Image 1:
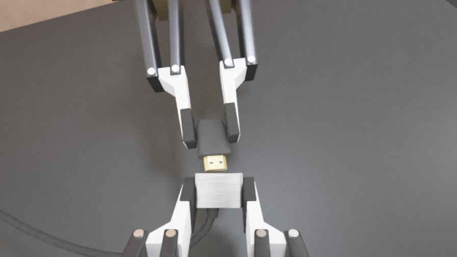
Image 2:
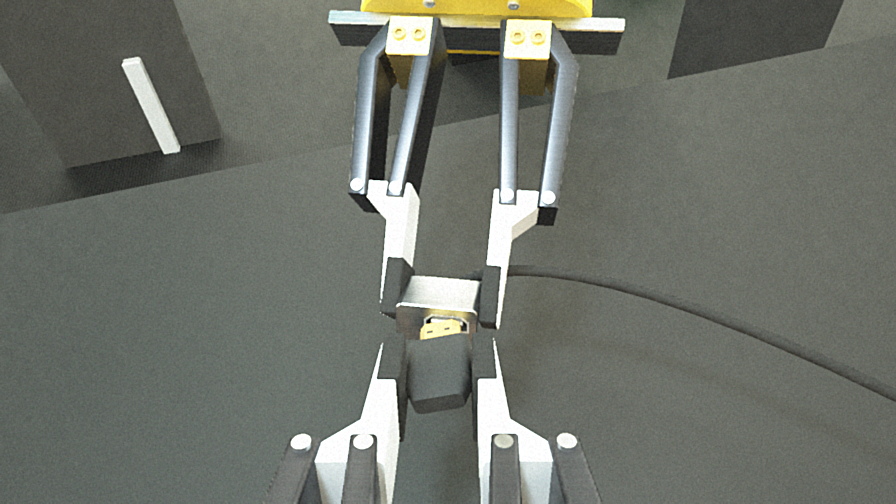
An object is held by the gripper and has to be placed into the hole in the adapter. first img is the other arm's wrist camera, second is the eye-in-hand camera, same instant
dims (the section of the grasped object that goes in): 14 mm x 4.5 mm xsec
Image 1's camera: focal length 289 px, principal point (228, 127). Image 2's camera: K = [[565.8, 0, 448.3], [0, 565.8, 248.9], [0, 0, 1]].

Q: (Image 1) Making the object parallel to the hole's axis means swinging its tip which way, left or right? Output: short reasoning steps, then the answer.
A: Tip at (216, 170)
30 mm back along its center line: (210, 126)
If it were straight, that would be at (216, 123)
The difference has a component of 6.4 px left
At about 1.53 px/mm, that's 6.4 / 1.53 = 4.2 mm
Its tail end leans asin(4.2 / 30) = 8° that way, so its tip points right
=> left

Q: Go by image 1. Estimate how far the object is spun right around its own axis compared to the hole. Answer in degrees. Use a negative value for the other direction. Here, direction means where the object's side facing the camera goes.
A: 15

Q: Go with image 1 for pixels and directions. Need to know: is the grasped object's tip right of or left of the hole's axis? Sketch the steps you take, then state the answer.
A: Tip at (216, 170), hole at (213, 173)
Gap along the axis ≈ 2.1 mm
Pushed straight in, it lands at (216, 173)
Its miss has a component of 3.0 px right
Scale that way ≈ 1.62 px/mm
Offset = 3.0 / 1.62 = 1.9 mm
=> right

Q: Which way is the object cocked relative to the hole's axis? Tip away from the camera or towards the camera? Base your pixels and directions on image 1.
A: towards
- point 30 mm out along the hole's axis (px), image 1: (213, 126)
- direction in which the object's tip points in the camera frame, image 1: [0.15, 0.90, -0.40]
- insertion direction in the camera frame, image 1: [0.00, 0.97, -0.24]
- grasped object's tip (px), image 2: (440, 326)
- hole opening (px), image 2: (446, 323)
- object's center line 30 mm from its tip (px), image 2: (438, 394)
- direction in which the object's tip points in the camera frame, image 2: [0.00, -0.60, 0.80]
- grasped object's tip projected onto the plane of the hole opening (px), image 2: (441, 322)
